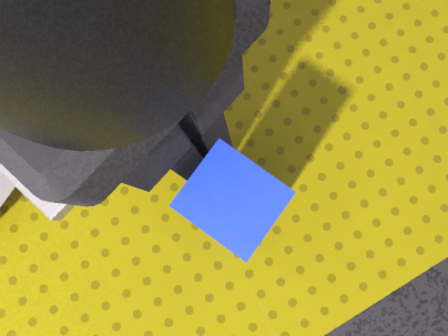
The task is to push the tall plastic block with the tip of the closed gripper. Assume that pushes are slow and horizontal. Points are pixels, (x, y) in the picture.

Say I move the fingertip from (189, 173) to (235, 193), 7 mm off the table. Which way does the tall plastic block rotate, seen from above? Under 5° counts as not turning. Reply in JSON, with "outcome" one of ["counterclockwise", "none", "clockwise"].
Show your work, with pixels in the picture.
In the picture, it goes mostly right.
The center of mass is at (237, 205). Projected to the push's height, it's at (240, 208).
The push's line passes above the center of mass.
Pushing right, above the center of mass, turns it clockwise.
Answer: {"outcome": "clockwise"}
